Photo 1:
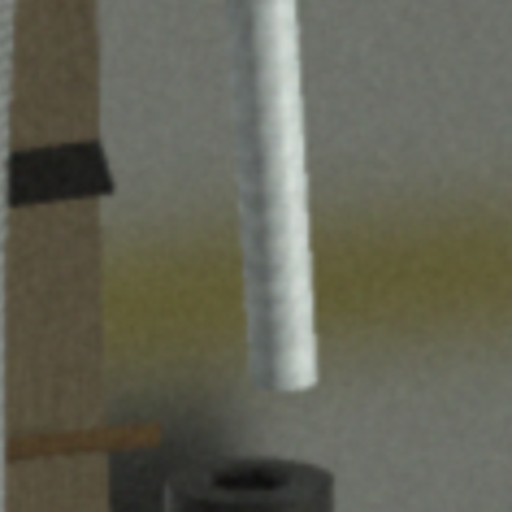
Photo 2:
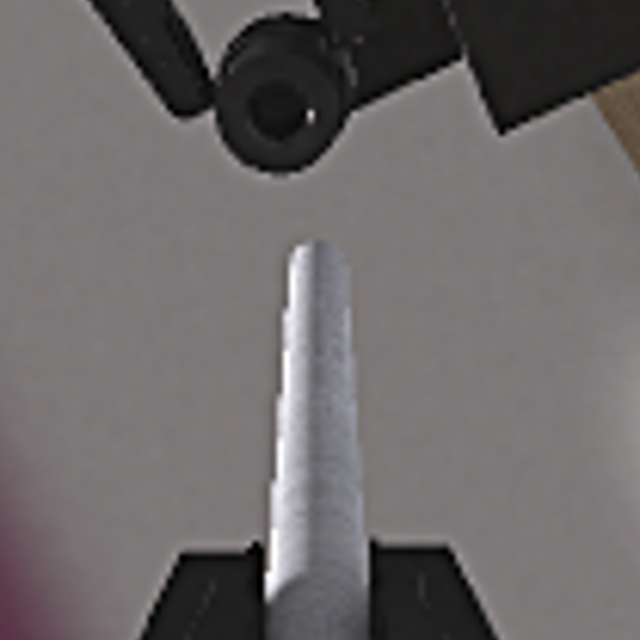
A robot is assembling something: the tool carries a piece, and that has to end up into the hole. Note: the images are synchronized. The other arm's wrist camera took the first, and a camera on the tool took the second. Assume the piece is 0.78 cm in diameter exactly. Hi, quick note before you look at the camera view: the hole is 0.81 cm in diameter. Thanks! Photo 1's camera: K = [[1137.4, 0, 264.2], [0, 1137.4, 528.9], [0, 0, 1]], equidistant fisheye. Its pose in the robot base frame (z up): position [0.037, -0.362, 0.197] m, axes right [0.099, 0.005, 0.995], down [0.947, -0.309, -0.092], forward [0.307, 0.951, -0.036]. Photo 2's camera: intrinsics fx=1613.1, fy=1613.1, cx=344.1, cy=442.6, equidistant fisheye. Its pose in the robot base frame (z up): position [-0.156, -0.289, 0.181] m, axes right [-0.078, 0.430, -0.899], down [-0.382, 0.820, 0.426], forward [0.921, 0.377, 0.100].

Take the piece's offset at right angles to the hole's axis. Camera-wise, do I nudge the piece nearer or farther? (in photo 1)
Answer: nearer
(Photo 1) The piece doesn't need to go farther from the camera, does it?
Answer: No, it doesn't.
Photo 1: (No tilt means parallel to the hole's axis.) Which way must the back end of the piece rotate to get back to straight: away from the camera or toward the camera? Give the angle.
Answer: Away from the camera, 4°
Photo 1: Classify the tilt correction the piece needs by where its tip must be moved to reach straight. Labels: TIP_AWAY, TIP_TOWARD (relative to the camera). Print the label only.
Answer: TIP_TOWARD
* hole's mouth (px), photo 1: (249,478)
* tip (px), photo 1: (283,382)
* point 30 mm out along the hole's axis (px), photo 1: (250,188)
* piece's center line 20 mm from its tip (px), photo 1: (273,218)
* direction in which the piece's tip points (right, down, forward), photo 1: [0.06, 0.93, 0.37]
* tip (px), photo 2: (318,267)
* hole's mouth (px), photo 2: (278,114)
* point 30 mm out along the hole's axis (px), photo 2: (264,170)
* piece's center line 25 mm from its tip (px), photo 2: (318,314)
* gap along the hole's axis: 6.3 mm
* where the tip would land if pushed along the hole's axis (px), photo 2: (319,253)
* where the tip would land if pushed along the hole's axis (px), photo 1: (283,432)
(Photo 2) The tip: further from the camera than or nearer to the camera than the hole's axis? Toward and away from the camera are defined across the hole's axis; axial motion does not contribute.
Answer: further
